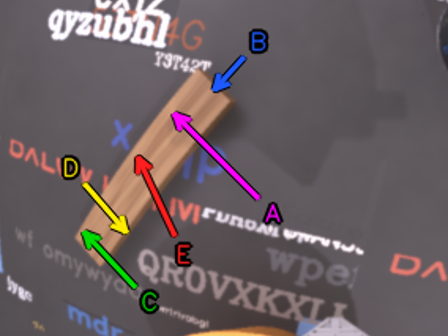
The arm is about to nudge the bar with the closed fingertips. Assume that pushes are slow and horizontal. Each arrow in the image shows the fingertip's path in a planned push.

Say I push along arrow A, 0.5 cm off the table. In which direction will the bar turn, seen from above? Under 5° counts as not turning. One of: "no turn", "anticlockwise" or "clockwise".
anticlockwise
